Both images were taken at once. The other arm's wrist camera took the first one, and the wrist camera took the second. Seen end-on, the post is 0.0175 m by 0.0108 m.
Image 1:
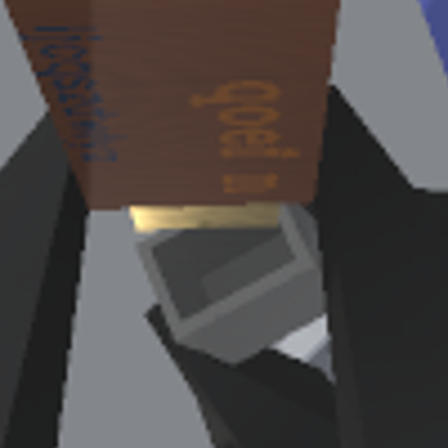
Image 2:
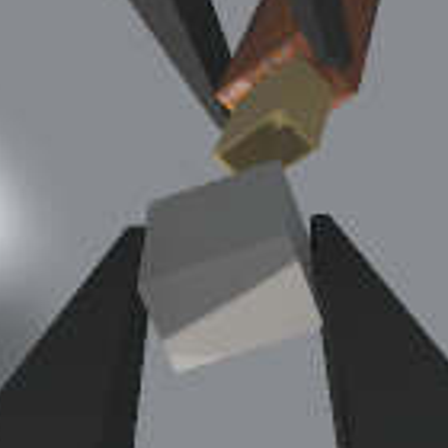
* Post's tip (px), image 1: (207, 185)
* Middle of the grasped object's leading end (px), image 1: (221, 253)
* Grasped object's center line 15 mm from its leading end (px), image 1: (252, 273)
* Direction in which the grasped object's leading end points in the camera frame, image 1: [-0.27, -0.36, -0.89]
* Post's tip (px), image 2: (264, 152)
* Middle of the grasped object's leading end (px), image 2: (230, 220)
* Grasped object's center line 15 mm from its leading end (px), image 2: (230, 264)
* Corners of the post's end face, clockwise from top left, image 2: (212, 155), (279, 107), (318, 148), (251, 193)
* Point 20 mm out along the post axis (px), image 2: (242, 214)
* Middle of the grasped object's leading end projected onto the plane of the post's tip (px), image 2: (260, 139)
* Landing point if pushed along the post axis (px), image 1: (217, 205)
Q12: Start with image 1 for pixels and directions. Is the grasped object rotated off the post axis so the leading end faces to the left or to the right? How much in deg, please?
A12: 16° left
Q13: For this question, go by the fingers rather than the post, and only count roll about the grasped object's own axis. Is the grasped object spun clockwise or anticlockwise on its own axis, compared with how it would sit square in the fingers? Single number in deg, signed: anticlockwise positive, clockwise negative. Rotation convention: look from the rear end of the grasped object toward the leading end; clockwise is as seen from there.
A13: 17
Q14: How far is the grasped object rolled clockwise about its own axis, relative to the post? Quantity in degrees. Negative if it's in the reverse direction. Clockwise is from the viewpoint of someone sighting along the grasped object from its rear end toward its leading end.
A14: 23
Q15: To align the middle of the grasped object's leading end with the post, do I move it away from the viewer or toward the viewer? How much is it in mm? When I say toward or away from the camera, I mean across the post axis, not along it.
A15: 2.7 mm away
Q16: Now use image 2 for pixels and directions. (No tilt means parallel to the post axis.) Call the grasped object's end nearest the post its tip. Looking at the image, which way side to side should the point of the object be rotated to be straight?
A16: Right
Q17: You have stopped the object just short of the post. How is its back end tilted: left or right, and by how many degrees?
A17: Right, 9°
